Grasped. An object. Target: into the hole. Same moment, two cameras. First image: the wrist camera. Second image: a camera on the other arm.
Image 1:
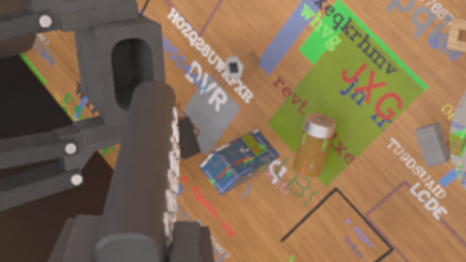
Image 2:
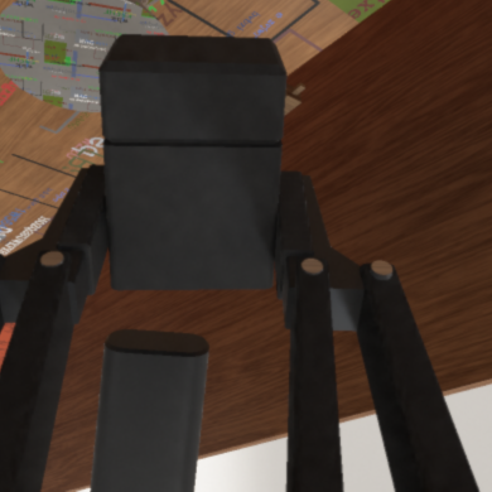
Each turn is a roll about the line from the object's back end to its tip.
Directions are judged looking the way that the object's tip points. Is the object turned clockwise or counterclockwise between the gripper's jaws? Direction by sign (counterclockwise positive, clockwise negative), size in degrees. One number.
7

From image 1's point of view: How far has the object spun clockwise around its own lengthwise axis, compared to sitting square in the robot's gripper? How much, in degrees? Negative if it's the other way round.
-7

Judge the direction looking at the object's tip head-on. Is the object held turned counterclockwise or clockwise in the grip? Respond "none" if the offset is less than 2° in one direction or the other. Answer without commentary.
clockwise
